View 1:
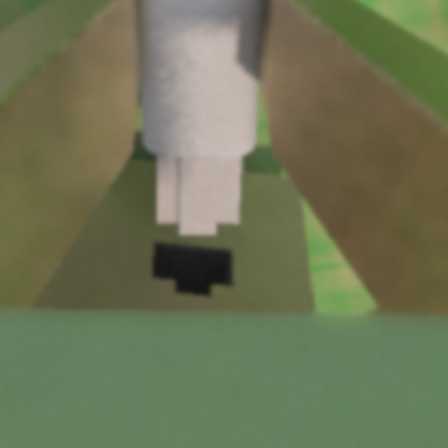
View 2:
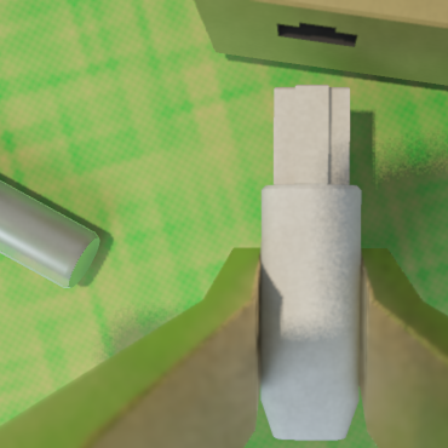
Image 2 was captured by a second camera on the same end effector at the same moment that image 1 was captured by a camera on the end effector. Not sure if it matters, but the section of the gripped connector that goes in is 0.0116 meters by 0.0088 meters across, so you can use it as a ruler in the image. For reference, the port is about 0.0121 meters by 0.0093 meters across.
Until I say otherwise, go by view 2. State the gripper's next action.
Swing the gripped connector's tail end 8.1° left, pivoting on its tip. Shift the gripped connector 4.1 mm closer to the camera. Then push it straight in.
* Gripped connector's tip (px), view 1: (197, 207)
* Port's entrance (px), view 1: (192, 263)
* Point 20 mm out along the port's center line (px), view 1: (214, 166)
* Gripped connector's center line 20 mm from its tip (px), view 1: (199, 103)
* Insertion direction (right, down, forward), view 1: [-0.13, 0.82, 0.55]
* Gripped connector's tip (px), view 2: (311, 91)
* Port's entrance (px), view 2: (316, 35)
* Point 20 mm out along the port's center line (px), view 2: (297, 167)
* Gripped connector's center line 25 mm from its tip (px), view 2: (310, 251)
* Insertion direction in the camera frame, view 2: [0.15, -0.99, -0.05]
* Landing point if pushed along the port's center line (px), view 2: (318, 43)
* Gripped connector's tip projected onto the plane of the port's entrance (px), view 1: (190, 241)
